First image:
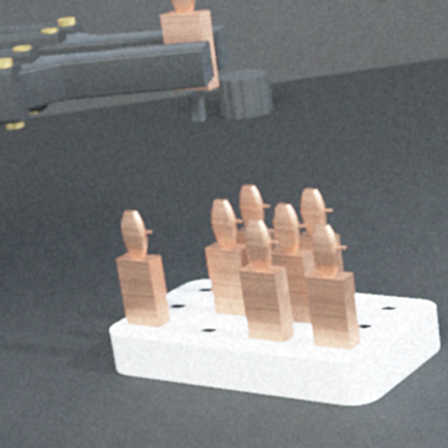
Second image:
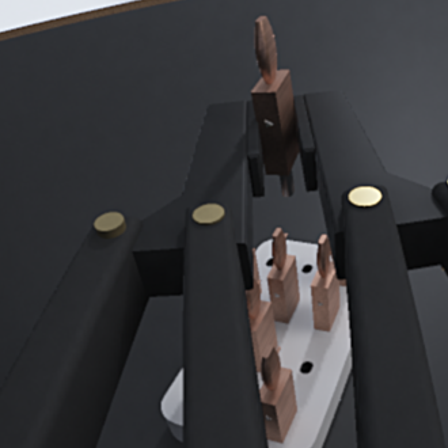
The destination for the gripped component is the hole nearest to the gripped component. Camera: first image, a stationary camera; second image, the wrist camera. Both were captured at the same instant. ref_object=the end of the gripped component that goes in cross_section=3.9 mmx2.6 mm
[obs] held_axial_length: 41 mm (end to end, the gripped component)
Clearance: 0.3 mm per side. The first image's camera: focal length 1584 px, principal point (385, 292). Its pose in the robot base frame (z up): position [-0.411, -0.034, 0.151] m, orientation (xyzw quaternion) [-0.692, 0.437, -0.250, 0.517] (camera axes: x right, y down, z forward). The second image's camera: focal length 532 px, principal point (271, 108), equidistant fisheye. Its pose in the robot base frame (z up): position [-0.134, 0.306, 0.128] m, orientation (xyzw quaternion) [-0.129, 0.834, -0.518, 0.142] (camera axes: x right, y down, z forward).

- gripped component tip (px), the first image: (198, 120)
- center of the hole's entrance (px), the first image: (209, 330)
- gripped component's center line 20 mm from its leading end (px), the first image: (188, 43)
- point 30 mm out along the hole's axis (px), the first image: (192, 225)
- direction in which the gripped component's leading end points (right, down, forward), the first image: [0.09, 0.95, 0.30]
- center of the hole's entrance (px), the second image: (306, 367)
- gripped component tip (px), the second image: (288, 192)
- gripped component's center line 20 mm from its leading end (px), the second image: (276, 114)
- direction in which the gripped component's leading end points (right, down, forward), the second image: [0.15, 0.90, 0.42]
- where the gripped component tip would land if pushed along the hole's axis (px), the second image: (305, 351)
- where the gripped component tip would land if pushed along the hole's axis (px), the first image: (230, 329)

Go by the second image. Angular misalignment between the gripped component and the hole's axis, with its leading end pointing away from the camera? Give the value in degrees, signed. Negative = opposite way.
0

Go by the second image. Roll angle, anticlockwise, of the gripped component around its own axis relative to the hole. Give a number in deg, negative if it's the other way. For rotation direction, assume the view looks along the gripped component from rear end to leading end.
+6

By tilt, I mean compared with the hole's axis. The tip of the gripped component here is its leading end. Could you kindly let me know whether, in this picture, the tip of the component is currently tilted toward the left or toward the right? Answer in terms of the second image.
The tip is tilted toward the right.

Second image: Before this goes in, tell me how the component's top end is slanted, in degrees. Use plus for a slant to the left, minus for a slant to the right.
+3°

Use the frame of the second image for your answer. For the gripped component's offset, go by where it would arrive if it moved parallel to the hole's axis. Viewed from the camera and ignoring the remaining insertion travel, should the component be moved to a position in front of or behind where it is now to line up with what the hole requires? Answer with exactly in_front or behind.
in_front

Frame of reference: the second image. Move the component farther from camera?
No

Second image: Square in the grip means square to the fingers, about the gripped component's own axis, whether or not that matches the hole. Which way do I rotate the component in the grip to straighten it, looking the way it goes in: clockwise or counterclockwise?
counterclockwise

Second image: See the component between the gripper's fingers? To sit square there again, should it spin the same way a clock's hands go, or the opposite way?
It should spin the opposite way to a clock's hands, by 18°.

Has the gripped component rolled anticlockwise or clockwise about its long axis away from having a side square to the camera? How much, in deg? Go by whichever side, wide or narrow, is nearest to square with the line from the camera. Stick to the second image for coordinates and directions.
Can't tell exactly from this view: probably between 41° clockwise and 11° clockwise. I'd look again from closer, or from another side.

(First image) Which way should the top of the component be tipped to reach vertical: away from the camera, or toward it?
toward
